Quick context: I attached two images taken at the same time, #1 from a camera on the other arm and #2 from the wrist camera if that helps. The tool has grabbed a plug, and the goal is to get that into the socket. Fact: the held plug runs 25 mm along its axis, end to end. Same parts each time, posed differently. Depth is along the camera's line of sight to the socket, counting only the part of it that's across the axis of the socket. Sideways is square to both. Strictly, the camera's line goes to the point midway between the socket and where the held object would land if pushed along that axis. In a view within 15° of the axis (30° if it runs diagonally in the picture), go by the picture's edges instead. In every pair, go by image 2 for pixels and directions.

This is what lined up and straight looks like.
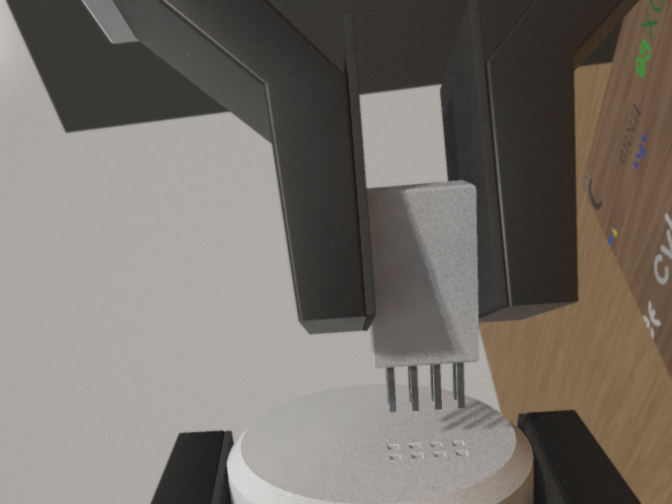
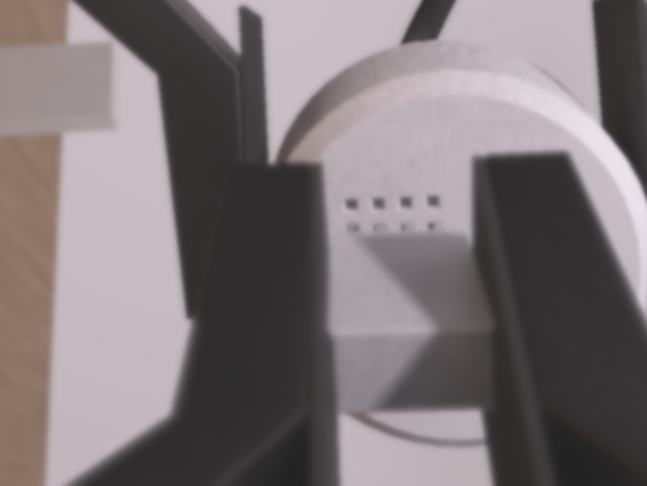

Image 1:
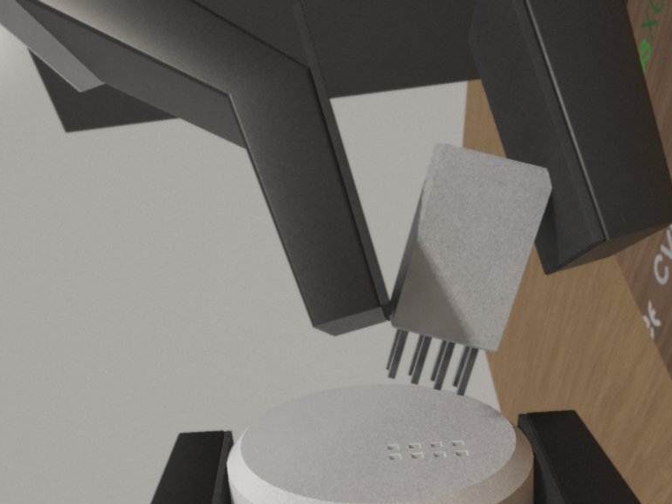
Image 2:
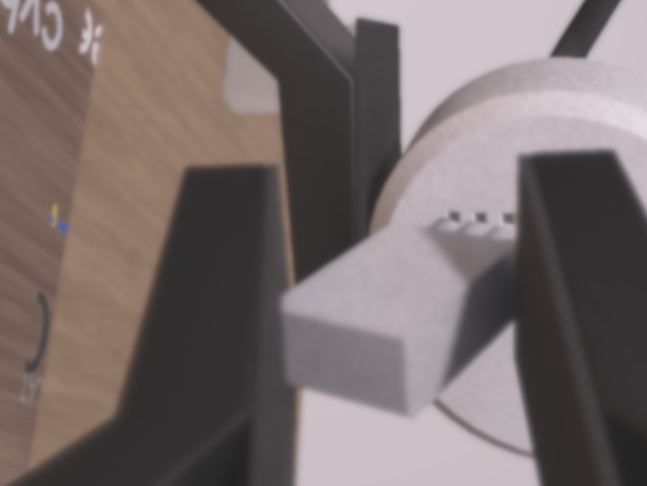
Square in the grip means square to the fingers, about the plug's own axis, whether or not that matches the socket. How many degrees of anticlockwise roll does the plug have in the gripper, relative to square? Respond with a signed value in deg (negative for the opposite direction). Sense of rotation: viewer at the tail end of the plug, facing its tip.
0
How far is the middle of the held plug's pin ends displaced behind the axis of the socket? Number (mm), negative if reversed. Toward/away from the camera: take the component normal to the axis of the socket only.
-2.7
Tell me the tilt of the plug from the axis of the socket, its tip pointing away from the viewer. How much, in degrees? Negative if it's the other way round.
-6
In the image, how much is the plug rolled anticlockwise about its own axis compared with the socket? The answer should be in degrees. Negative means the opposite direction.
0
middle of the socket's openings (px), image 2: [494, 232]

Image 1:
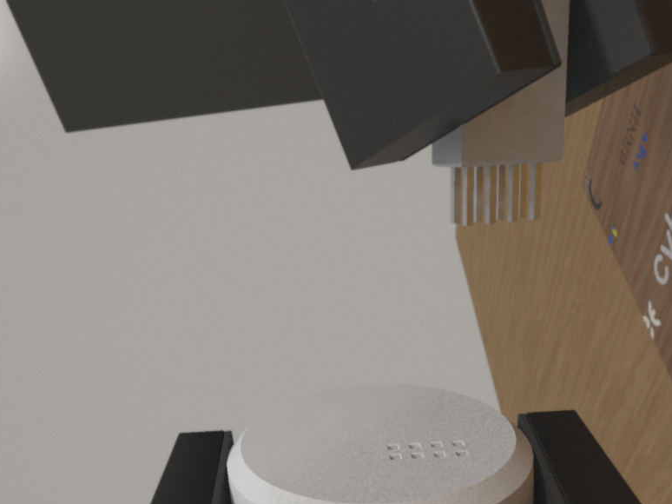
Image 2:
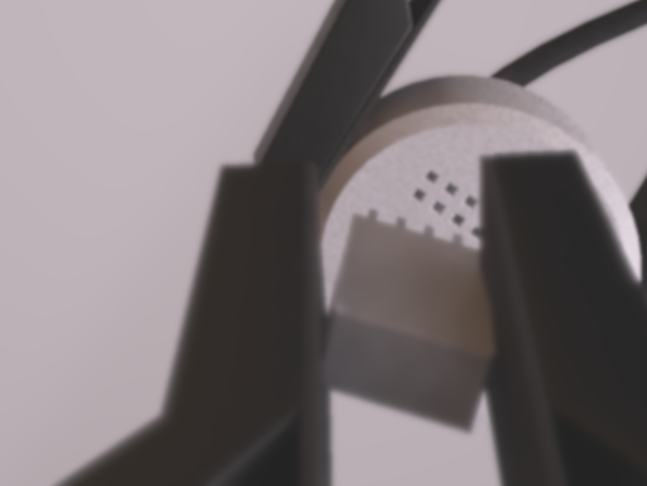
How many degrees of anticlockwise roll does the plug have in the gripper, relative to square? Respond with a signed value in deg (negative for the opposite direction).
-18
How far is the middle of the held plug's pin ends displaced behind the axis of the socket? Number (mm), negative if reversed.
-6.5
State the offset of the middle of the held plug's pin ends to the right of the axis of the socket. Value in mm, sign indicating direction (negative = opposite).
-4.5
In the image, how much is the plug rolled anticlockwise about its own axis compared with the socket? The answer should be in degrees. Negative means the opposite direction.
18
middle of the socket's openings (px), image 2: [453, 205]

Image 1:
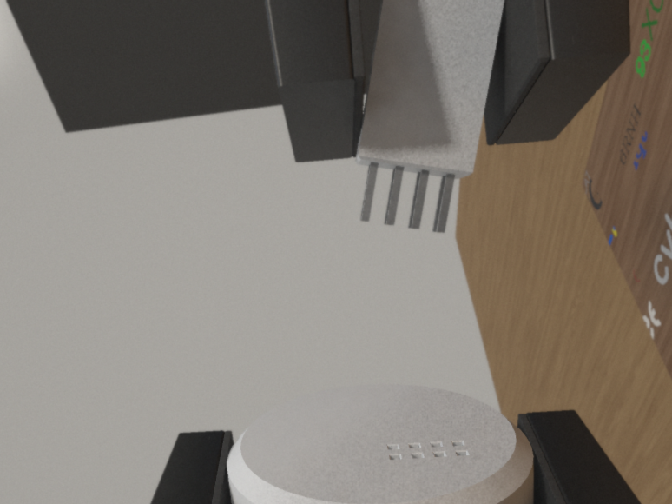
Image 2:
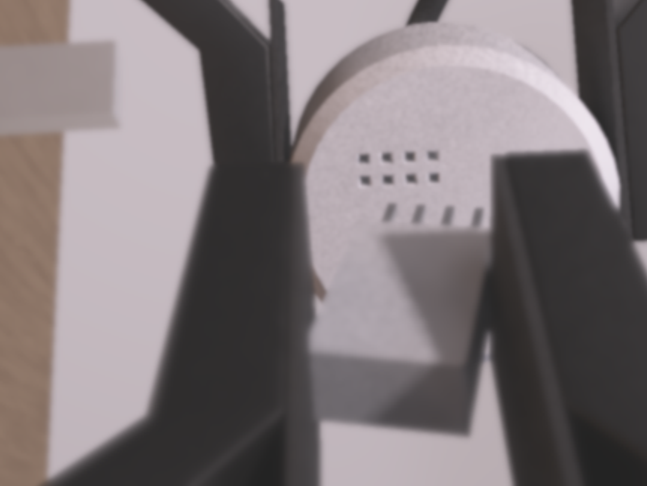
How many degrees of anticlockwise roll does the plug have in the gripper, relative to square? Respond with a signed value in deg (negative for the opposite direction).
1
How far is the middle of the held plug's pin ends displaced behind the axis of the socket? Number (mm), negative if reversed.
-3.1
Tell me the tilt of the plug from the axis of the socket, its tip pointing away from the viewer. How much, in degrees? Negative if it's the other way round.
-6
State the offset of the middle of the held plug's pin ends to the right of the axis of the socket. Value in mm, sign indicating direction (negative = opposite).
2.6
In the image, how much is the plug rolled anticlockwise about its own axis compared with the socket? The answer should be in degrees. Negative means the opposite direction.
0
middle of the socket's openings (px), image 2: [398, 169]

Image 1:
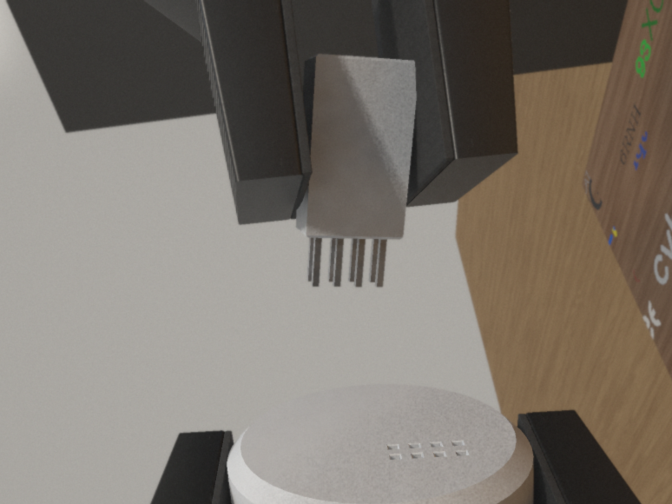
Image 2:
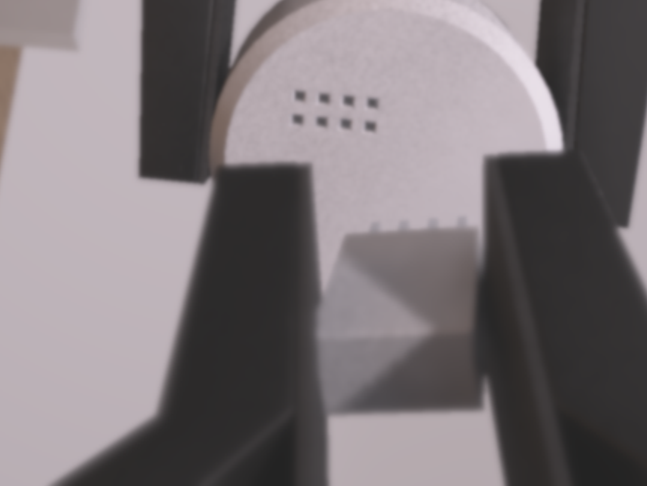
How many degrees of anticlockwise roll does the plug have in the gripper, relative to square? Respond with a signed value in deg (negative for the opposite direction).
5
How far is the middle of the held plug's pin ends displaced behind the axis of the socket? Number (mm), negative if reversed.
6.1
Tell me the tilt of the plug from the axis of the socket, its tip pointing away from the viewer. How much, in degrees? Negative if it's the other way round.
1
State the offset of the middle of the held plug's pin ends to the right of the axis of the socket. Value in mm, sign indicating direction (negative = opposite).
7.2
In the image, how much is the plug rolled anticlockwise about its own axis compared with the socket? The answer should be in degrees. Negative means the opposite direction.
13
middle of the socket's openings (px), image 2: [334, 112]

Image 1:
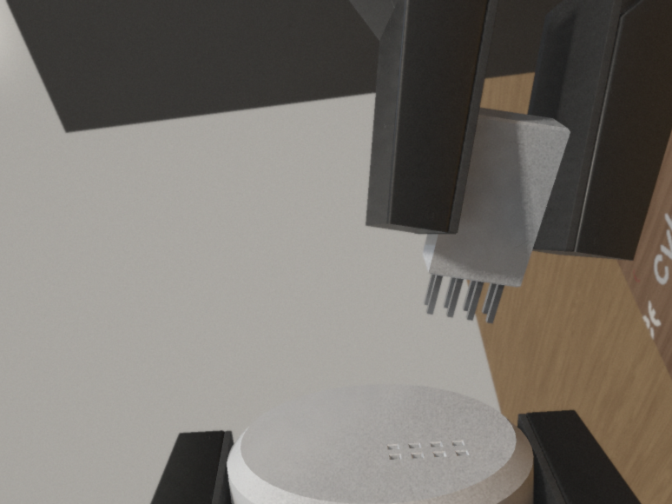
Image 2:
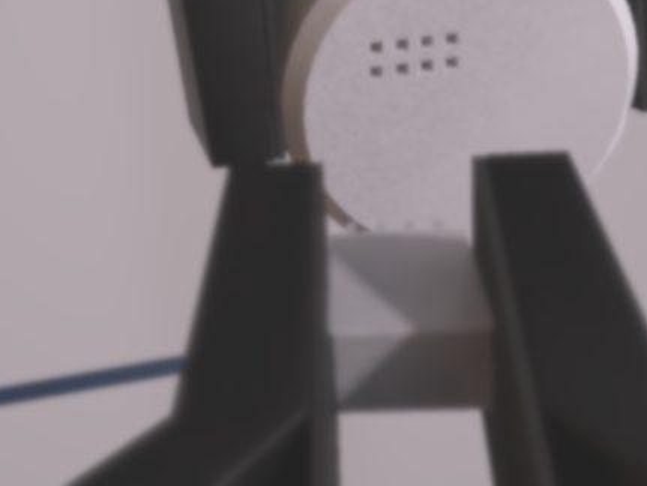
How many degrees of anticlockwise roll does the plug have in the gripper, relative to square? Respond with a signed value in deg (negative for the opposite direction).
0
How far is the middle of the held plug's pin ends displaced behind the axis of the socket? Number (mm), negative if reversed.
7.1
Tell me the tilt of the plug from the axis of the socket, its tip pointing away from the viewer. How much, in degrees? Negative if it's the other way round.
17
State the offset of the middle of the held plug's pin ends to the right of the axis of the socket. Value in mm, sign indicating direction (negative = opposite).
-10.8
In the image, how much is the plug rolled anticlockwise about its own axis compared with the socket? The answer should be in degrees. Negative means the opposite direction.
0
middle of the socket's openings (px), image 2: [413, 56]
